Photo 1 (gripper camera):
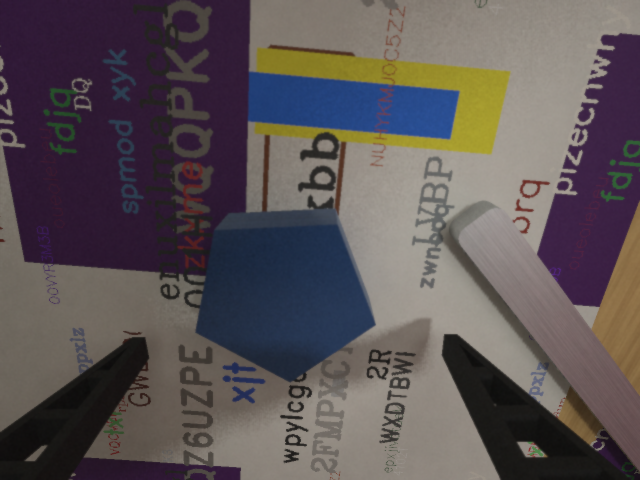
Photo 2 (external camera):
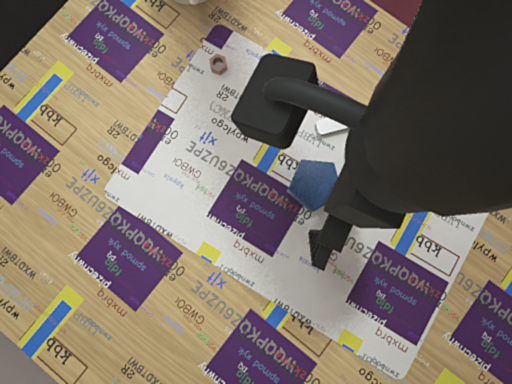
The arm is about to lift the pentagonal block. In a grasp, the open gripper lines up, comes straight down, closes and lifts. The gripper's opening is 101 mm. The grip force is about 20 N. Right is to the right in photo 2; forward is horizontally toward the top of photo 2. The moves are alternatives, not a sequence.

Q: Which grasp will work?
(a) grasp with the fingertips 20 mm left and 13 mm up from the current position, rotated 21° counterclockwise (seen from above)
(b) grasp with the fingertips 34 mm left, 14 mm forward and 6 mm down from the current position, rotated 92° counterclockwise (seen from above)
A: (b)

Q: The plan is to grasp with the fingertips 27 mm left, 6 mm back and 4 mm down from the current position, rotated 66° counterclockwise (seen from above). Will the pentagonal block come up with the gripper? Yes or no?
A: Yes

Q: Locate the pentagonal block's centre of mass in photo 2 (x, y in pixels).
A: [314, 184]
